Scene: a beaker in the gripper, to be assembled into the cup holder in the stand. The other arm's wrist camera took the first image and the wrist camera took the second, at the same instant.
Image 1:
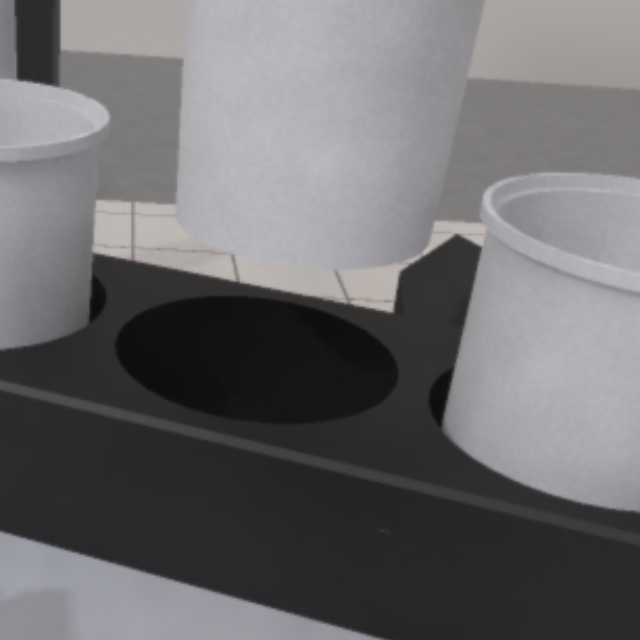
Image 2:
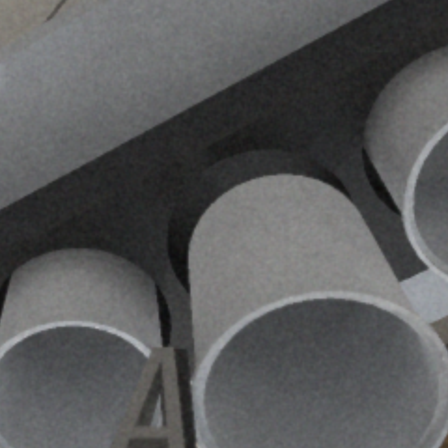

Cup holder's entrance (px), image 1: (256, 352)
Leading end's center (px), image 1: (301, 222)
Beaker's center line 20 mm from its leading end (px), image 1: (319, 92)
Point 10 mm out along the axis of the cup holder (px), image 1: (263, 297)
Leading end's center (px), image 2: (278, 257)
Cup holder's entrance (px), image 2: (262, 238)
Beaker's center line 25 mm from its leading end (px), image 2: (296, 317)
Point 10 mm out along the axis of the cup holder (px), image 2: (268, 257)
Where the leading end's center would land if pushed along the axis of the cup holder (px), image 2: (265, 215)
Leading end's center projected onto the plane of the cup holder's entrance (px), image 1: (283, 344)
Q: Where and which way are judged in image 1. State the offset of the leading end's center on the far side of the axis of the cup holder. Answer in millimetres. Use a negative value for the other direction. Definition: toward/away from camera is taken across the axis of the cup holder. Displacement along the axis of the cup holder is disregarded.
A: 5
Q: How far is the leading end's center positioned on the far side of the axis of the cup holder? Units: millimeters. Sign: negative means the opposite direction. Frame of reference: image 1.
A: 5
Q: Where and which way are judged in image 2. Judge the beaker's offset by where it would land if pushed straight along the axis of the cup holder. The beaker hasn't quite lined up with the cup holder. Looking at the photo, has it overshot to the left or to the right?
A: It has overshot to the right.
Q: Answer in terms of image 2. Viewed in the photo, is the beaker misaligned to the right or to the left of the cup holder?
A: Right
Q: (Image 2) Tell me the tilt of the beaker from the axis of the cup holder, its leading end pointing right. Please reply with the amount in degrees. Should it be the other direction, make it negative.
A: 1
